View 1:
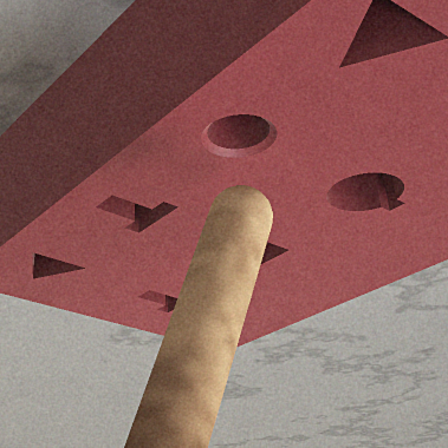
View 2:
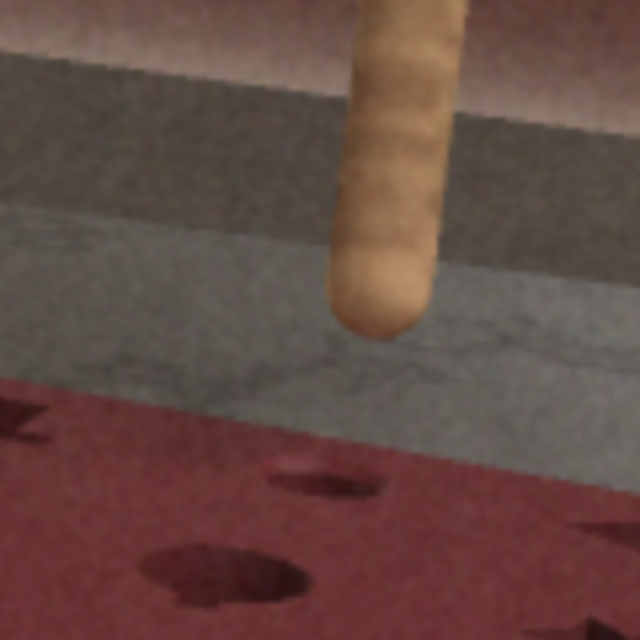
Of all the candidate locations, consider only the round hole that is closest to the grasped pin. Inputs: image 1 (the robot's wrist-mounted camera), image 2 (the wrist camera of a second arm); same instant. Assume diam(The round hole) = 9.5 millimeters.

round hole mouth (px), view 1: [238, 136]
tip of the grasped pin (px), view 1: [248, 193]
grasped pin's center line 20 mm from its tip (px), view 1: [210, 312]
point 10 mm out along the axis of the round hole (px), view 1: [244, 193]
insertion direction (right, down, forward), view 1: [0.00, -0.84, 0.54]
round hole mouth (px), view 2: [321, 477]
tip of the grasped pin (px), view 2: [372, 338]
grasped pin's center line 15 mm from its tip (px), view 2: [395, 154]
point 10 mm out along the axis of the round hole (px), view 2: [335, 358]
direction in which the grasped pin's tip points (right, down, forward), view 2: [-0.12, 0.99, -0.03]
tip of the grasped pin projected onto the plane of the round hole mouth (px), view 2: [354, 477]
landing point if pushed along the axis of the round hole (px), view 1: [241, 125]
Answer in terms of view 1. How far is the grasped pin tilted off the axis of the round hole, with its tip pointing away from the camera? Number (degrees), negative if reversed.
12
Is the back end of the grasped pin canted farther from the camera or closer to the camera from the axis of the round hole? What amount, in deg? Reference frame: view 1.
12 deg closer
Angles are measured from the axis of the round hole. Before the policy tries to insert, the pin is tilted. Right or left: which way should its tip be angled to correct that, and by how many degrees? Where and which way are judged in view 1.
Left, 18 degrees
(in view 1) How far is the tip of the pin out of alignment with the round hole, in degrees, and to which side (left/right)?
18 degrees, right
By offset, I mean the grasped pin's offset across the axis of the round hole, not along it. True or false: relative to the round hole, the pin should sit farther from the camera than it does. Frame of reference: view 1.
True
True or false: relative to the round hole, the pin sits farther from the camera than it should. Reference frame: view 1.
False
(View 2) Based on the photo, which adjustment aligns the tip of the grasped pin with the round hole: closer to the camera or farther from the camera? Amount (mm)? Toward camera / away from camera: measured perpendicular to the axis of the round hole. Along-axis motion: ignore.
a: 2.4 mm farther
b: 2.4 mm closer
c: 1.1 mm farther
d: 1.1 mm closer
d
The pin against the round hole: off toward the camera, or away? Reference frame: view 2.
away
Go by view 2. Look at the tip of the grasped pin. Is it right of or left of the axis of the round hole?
right
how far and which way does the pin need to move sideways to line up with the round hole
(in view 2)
2.7 mm left
